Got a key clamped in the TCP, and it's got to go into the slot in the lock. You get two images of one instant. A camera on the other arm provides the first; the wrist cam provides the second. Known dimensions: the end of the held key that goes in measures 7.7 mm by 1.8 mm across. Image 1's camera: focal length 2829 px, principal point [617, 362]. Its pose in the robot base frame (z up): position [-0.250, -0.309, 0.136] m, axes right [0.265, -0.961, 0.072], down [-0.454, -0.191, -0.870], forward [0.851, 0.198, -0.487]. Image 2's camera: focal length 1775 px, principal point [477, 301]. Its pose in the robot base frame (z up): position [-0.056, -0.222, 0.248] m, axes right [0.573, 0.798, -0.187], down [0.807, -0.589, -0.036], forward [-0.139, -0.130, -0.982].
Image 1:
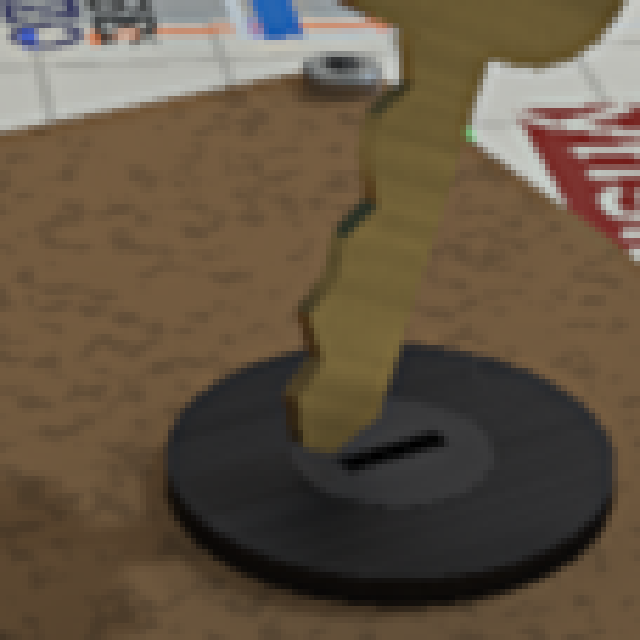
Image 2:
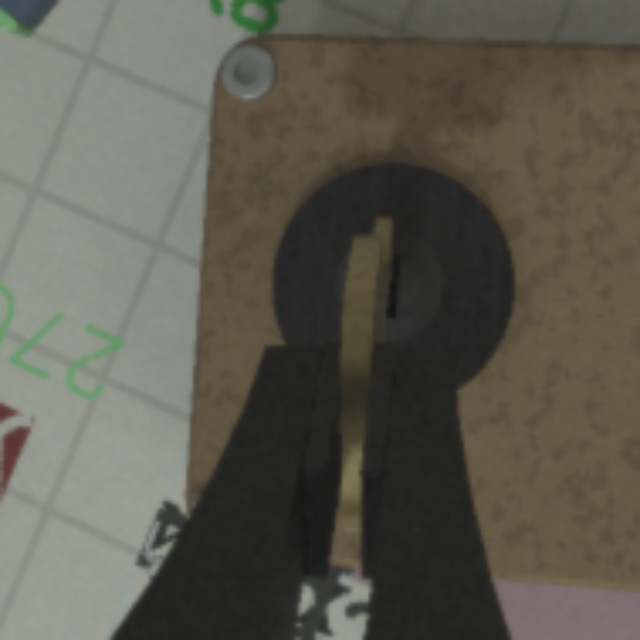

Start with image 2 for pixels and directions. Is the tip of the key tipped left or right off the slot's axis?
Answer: left

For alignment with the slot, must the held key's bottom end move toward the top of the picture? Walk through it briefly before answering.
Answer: Tip at [385, 230], slot at [390, 285]
Gap along the axis ≈ 2.5 mm
Pushed straight in, it lands at [390, 231]
Its miss has a component of 54.0 px toward the top of the picture
Scale that way ≈ 8.11 px/mm
Offset = 54.0 / 8.11 = 6.7 mm
=> no

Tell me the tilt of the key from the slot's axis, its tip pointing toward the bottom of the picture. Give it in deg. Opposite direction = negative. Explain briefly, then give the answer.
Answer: Tip at [385, 230]
50 mm back along its center line: [358, 425]
If it were straight, that would be at [258, 190]
The difference has a component of 233.7 px toward the bottom of the picture
At about 10.51 px/mm, that's 233.7 / 10.51 = 22.2 mm
Its tail end leans asin(22.2 / 50) = 26° that way, so its tip points toward the top of the picture
=> -26
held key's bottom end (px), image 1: [310, 447]
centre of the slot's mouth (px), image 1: [392, 452]
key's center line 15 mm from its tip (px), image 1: [379, 227]
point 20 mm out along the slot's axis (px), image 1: [403, 183]
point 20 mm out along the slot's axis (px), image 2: [348, 277]
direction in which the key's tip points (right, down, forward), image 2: [0.00, -0.41, 0.91]
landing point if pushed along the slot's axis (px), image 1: [309, 480]

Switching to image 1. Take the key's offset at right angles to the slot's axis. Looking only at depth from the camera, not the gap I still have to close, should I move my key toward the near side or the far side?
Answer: Toward the far side.

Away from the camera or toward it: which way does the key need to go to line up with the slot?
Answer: away

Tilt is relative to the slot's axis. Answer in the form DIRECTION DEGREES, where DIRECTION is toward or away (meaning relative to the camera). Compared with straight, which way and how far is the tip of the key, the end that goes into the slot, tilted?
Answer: toward 24

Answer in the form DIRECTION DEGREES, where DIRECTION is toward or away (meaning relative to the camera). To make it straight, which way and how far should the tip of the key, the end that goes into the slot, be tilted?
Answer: away 24
